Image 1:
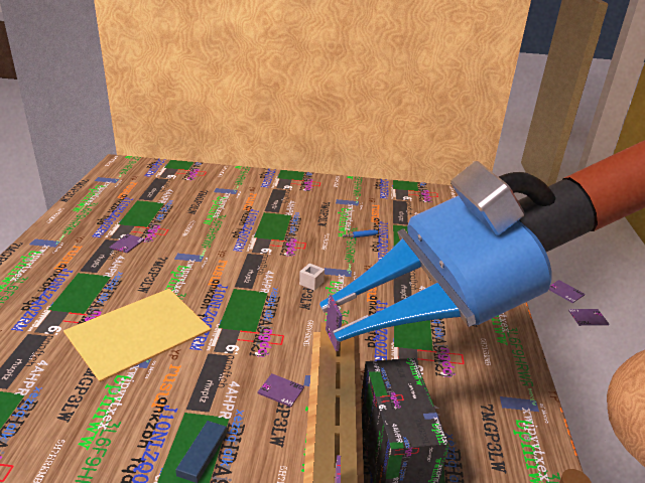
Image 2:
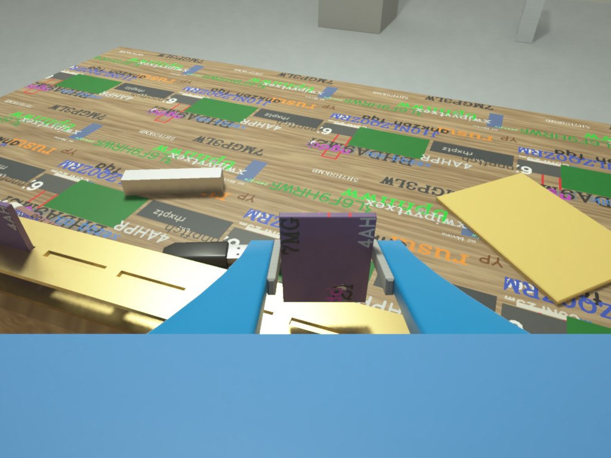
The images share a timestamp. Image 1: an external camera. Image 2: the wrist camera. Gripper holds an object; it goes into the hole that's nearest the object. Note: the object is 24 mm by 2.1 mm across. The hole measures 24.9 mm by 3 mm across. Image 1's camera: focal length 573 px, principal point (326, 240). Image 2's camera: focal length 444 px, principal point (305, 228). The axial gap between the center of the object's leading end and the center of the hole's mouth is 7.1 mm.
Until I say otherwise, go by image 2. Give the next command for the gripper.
Roll the object 19.0° clockwise, as seen from its rear end. Move the object 2.1 mm to the right and 5.8 mm nearer to the camera. Then push it straight in.
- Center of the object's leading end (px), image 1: (331, 340)
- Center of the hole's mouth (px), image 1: (338, 344)
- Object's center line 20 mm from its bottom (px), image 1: (334, 318)
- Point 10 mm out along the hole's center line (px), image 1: (339, 334)
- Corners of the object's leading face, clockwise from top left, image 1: (325, 329), (328, 329), (338, 351), (335, 351)
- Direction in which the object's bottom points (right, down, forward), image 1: [-0.07, 0.85, 0.52]
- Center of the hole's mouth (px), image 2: (329, 331)
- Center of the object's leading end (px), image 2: (324, 300)
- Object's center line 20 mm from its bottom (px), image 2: (326, 250)
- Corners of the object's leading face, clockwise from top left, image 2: (283, 297), (364, 297), (365, 302), (283, 302)
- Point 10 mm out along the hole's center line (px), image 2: (331, 309)
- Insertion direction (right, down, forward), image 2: [0.00, 0.77, 0.63]
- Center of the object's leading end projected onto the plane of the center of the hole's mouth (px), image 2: (323, 315)
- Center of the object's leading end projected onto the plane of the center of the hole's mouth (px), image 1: (331, 347)

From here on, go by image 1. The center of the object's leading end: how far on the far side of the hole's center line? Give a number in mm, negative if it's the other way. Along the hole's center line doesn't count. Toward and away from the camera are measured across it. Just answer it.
-3.7

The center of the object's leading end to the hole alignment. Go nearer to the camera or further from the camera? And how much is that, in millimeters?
3.7 mm further
